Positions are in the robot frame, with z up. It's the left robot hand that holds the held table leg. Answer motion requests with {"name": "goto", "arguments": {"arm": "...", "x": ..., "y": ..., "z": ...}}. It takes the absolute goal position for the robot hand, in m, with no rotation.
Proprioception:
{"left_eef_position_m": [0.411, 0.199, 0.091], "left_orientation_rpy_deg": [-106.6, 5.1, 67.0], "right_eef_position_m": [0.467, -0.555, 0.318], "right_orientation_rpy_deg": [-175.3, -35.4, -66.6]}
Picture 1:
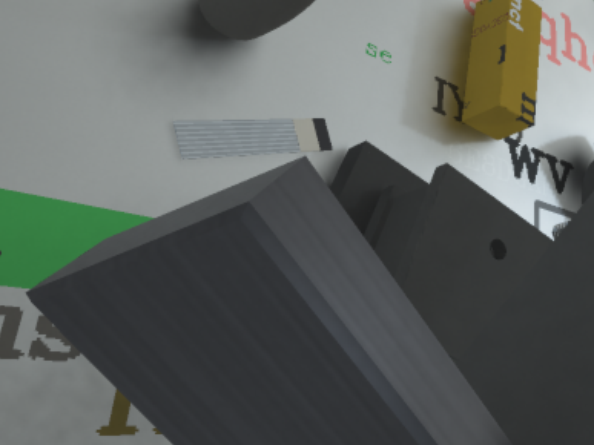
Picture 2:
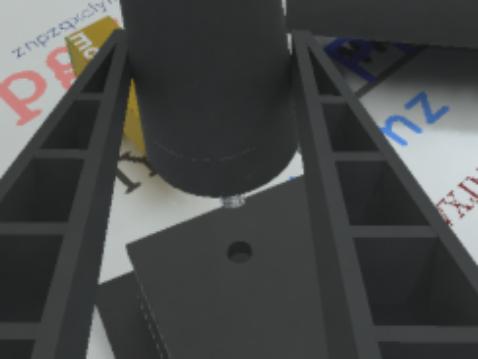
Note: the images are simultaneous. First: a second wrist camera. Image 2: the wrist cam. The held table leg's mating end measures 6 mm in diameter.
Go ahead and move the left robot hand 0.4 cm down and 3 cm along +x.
{"name": "goto", "arguments": {"arm": "left", "x": 0.441, "y": 0.199, "z": 0.087}}
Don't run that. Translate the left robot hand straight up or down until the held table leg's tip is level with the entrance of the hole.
{"name": "goto", "arguments": {"arm": "left", "x": 0.411, "y": 0.199, "z": 0.066}}
